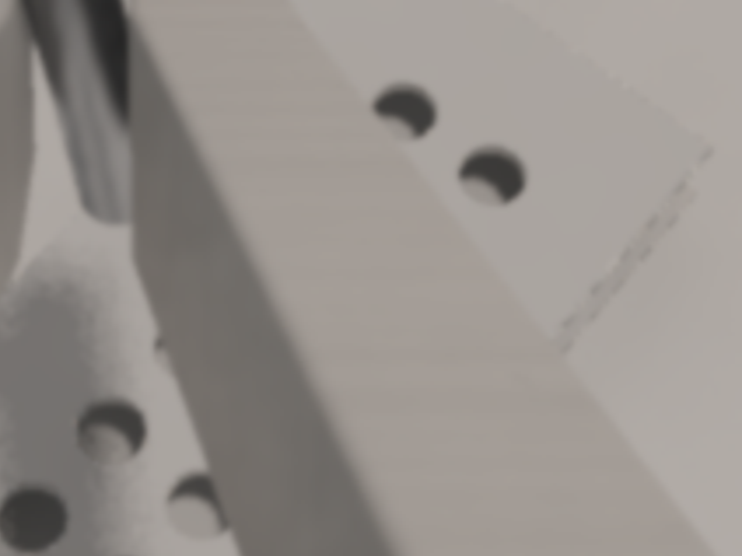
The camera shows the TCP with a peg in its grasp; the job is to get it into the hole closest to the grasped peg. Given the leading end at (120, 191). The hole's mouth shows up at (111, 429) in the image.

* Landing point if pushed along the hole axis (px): (139, 451)
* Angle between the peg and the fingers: 54 degrees
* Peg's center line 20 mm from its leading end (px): (91, 71)

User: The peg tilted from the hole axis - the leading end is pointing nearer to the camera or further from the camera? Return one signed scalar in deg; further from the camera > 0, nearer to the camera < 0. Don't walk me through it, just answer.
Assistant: -1
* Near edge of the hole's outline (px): (114, 463)

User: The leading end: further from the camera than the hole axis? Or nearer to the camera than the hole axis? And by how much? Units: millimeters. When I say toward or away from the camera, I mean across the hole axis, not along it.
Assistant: 3 mm nearer

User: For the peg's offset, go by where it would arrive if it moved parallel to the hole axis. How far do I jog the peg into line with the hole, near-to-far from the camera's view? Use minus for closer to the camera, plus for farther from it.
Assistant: +3 mm
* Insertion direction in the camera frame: [0.00, 0.50, 0.87]
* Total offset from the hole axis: 4 mm
